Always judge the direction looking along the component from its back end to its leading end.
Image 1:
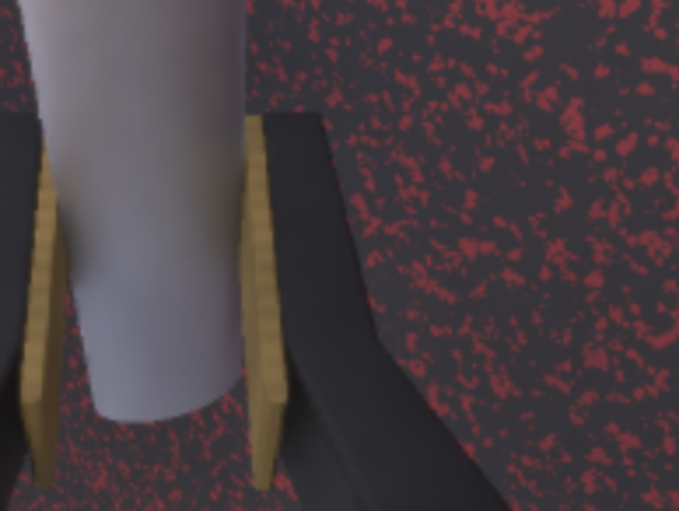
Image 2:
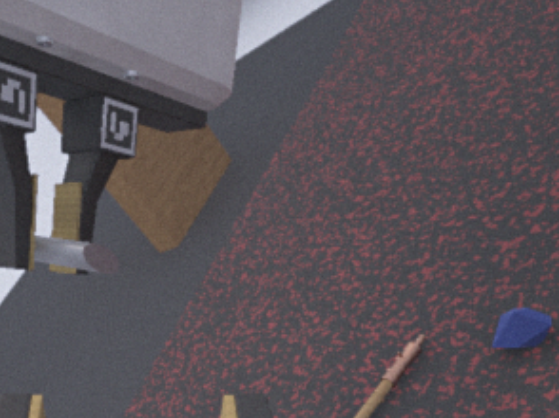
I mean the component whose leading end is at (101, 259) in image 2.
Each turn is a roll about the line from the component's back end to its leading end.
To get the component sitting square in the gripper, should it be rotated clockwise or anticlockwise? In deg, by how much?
16.3 degrees clockwise
